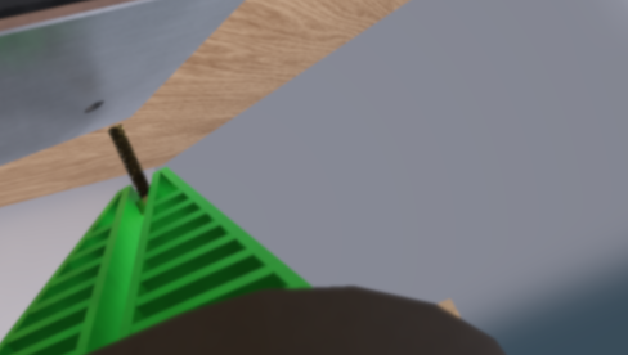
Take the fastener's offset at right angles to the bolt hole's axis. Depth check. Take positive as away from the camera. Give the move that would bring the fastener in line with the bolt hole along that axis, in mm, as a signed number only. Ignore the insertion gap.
-5.0
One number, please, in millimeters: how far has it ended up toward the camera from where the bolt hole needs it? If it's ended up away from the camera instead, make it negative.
-5.0 mm
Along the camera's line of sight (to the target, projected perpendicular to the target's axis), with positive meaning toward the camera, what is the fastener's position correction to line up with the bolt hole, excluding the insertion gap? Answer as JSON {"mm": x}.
{"mm": 5.0}
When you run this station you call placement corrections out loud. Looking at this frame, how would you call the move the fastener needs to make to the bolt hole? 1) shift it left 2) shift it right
1
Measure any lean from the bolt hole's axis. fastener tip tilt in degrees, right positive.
5
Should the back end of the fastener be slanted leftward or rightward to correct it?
It should be slanted rightward.
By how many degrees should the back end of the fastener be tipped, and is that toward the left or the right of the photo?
5°, toward the right.
